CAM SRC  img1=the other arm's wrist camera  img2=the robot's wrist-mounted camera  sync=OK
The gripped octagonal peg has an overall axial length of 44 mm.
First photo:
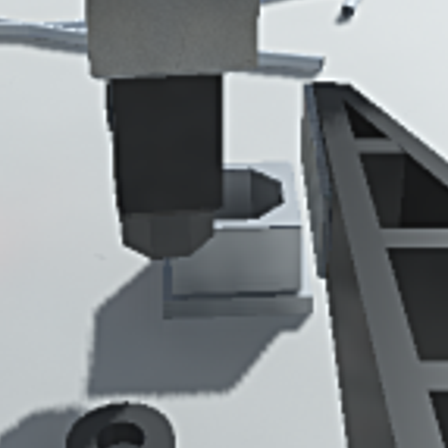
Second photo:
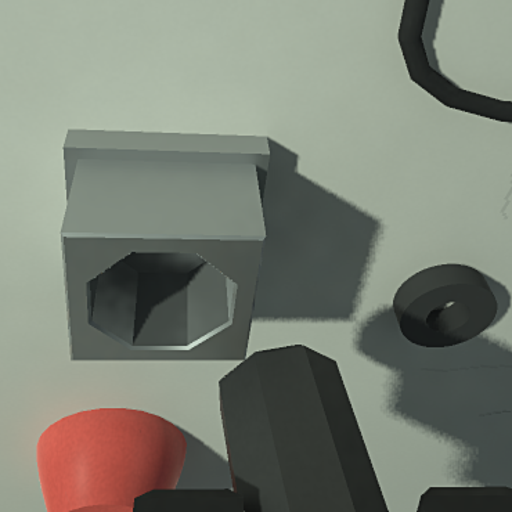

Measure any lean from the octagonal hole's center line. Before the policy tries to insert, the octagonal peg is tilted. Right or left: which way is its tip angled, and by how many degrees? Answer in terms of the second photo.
Left, 6 degrees
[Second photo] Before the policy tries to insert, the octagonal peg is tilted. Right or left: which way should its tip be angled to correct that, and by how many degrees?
Right, 6 degrees
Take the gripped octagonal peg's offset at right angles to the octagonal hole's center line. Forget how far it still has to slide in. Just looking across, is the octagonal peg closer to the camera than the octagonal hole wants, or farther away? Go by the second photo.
farther away
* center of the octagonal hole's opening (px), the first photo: (234,193)
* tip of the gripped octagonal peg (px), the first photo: (167,231)
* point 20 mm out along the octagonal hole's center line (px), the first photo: (232,106)
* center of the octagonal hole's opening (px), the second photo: (161,304)
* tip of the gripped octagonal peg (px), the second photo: (276,379)
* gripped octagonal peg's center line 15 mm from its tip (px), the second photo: (303,487)
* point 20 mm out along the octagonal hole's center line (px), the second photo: (155,454)
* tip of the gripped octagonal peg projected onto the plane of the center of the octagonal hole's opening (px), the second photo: (273,363)
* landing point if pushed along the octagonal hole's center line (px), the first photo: (167,243)
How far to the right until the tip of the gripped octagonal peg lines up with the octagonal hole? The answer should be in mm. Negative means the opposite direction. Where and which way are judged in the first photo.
+13
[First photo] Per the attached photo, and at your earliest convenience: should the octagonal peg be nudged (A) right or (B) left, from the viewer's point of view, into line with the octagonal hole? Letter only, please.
A
